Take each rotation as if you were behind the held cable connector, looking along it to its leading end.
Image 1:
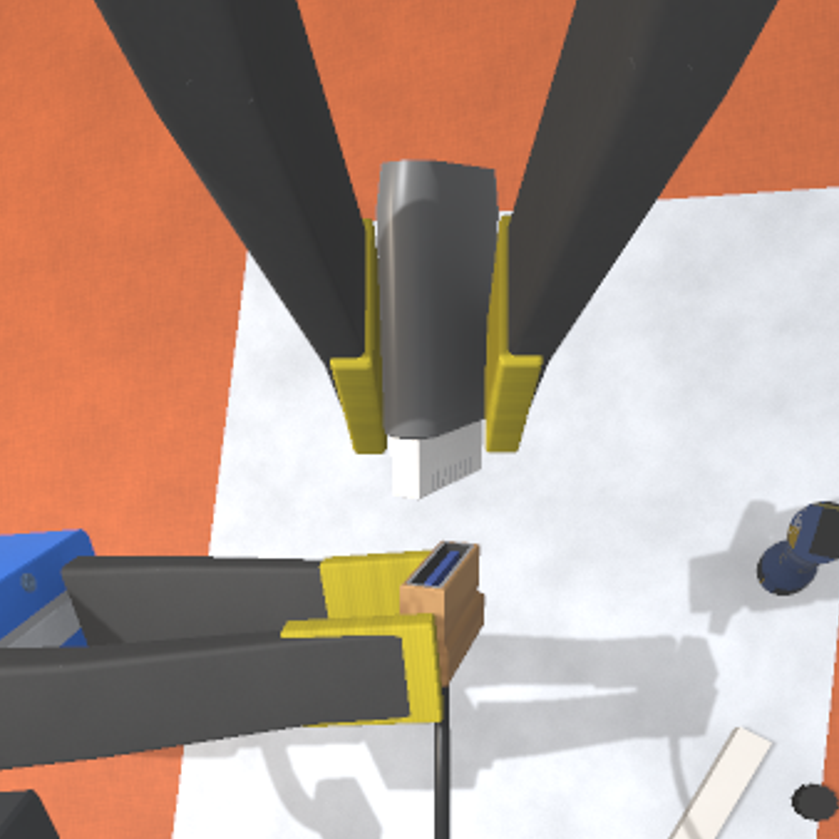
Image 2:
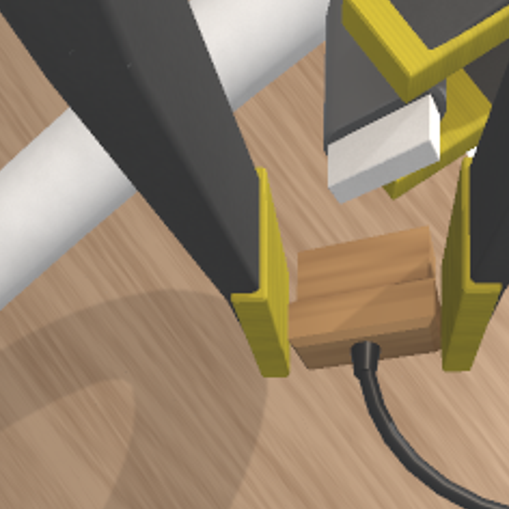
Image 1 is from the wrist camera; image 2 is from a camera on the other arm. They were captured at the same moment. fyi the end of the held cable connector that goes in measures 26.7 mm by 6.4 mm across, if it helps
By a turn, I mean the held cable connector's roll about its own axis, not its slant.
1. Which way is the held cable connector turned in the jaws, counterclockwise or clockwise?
Clockwise
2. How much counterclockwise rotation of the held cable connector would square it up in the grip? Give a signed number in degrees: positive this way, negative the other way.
+31
